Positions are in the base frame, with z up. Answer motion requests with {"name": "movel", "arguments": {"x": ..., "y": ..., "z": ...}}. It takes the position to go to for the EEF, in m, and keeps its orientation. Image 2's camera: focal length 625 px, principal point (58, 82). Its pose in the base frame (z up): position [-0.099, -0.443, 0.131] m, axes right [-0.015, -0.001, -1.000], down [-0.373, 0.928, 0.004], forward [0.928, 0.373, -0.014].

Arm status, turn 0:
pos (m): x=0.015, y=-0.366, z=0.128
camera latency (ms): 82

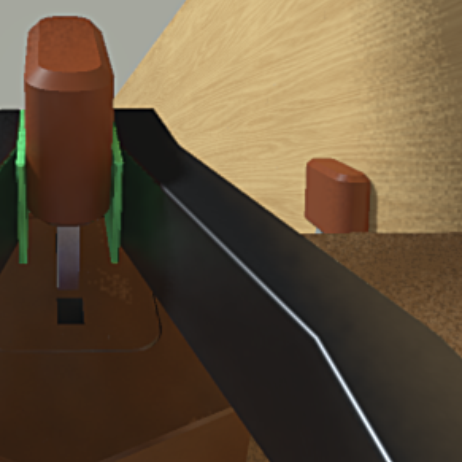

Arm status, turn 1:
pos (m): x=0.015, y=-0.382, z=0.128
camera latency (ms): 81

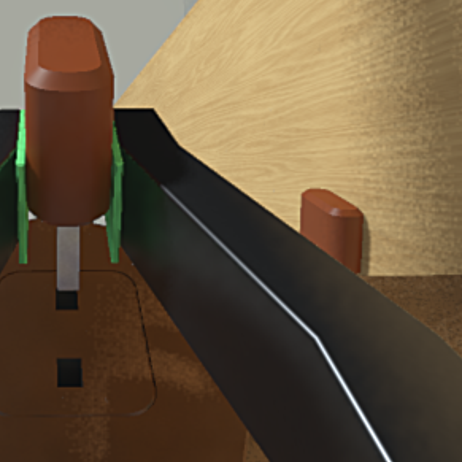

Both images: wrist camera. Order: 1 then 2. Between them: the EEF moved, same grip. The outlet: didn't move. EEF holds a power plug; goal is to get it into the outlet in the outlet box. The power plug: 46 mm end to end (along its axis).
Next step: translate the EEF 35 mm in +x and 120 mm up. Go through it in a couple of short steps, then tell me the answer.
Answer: Now at x=0.015, y=-0.382, z=0.128
Move by x=0.035, y=0.000, z=0.120
x: 0.015 + 0.035 = 0.050
y: -0.382 + 0.000 = -0.382
z: 0.128 + 0.120 = 0.248
=> {"name": "movel", "arguments": {"x": 0.050, "y": -0.382, "z": 0.248}}
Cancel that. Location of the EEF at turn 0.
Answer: x=0.015, y=-0.366, z=0.128
